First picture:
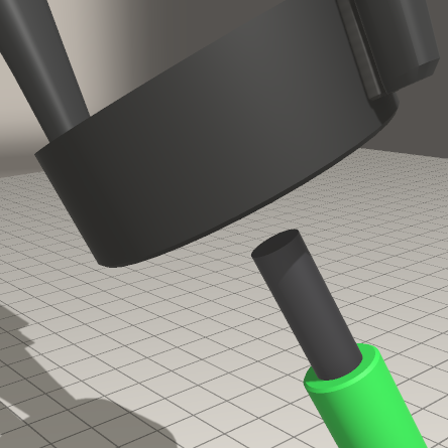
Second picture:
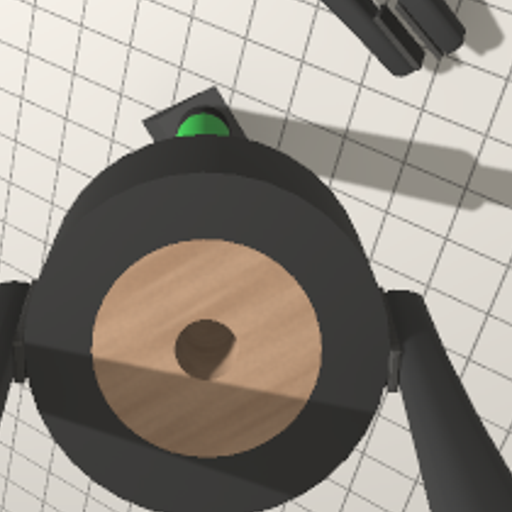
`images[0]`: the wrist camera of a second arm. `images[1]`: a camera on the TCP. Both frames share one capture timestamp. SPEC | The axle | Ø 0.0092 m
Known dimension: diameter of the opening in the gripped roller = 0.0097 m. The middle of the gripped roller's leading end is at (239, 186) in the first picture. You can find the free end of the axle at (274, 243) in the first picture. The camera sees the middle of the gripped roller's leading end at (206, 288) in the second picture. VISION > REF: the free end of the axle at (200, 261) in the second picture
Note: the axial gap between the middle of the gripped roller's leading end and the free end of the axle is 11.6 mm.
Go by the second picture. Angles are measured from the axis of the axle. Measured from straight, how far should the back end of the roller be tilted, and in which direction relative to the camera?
3°, toward the camera

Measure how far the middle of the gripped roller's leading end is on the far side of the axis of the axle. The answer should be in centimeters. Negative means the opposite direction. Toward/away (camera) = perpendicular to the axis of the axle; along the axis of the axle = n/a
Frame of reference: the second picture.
+0.05

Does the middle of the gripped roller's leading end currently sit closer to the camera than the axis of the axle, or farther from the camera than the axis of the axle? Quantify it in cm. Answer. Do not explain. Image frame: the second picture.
farther, 0.05 cm

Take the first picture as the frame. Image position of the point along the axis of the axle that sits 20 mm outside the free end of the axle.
(220, 141)

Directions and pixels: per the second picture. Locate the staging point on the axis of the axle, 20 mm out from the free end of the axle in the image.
(199, 304)

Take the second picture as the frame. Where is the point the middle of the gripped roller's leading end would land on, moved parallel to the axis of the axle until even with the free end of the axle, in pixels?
(207, 264)

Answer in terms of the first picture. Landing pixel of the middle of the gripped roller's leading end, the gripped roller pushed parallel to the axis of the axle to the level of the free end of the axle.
(270, 243)
